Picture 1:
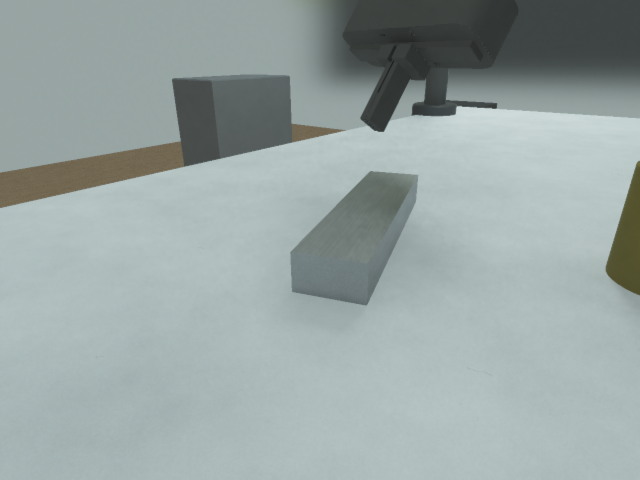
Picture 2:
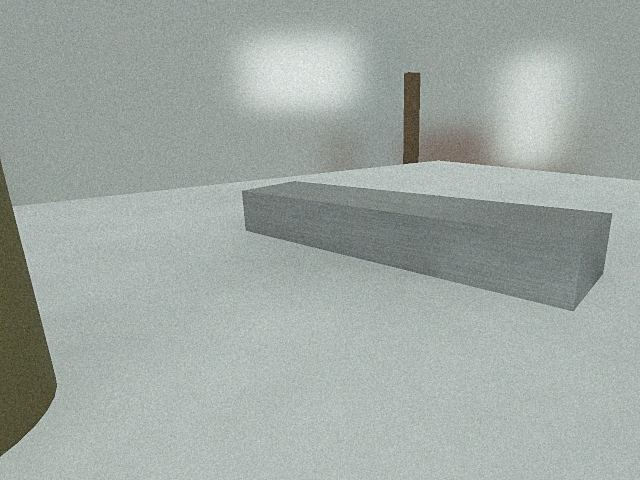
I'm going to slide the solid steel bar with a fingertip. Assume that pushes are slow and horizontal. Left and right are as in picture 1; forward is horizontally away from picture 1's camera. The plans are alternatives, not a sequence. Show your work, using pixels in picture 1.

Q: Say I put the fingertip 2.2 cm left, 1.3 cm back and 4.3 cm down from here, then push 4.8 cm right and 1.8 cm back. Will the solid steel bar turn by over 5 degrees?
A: Center of mass: (368, 220)
Path: (346, 179) to (404, 184)
Looking along the push, its line passes 8.3 cm left of the center of mass.
Pushing on the left turns it clockwise.
Answer: Yes

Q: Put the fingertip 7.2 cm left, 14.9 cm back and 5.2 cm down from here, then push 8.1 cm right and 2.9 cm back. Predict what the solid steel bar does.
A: Center of mass: (368, 220)
Path: (274, 257) to (423, 281)
Looking along the push, its line passes 6.2 cm right of the center of mass.
Pushing on the right turns it counterclockwise.
Answer: It slides, and turns counterclockwise by about 45° (seen from above).

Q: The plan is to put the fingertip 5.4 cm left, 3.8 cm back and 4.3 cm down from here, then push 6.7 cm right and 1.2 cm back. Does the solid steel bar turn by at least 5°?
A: Center of mass: (368, 220)
Path: (309, 187) to (393, 190)
Looking along the push, its line passes 5.8 cm left of the center of mass.
Pushing on the left turns it clockwise.
Answer: Yes

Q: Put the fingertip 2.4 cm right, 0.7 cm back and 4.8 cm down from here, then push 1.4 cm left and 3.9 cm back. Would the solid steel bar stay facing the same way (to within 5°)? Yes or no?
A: Center of mass: (368, 220)
Path: (396, 181) to (387, 195)
The line of the push goes through the center of mass.
That leaves almost no lever to turn it.
Answer: Yes

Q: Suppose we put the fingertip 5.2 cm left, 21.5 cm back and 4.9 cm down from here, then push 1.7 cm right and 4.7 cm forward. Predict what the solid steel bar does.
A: Center of mass: (368, 220)
Path: (304, 315) to (339, 265)
The line of the push goes through the center of mass.
That leaves almost no lever to turn it.
Answer: It slides along with almost no turn.

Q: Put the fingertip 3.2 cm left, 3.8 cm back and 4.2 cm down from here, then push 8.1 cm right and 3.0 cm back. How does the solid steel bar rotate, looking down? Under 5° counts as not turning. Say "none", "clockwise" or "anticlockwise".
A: Center of mass: (368, 220)
Path: (335, 185) to (444, 196)
Looking along the push, its line passes 5.6 cm left of the center of mass.
Pushing on the left turns it clockwise.
Answer: clockwise
